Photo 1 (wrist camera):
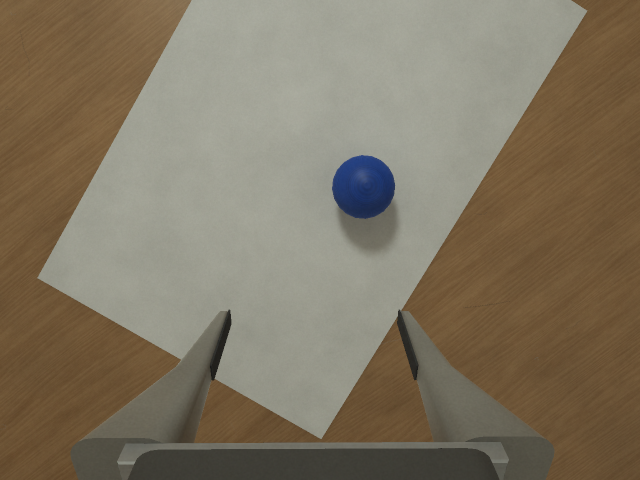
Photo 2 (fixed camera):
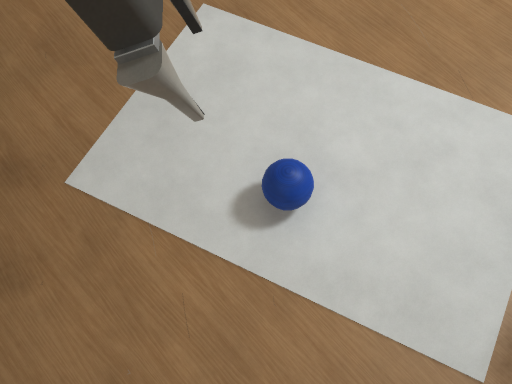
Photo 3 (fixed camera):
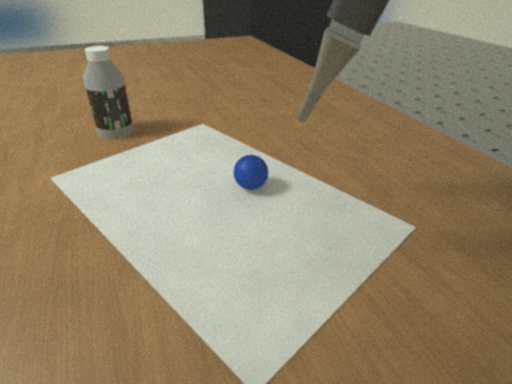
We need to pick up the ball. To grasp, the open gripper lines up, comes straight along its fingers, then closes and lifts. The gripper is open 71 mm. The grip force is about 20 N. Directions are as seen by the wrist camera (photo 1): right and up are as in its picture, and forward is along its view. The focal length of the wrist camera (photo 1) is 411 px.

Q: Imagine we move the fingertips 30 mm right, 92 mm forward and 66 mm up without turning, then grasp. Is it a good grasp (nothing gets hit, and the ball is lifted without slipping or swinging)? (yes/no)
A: yes

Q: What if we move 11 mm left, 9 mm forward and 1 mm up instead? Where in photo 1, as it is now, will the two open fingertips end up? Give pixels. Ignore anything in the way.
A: (211, 310) and (369, 310)

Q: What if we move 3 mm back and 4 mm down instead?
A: (229, 326) and (398, 326)

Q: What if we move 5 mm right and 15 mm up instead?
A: (243, 281) and (409, 281)

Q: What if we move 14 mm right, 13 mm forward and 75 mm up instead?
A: (268, 146) and (422, 147)
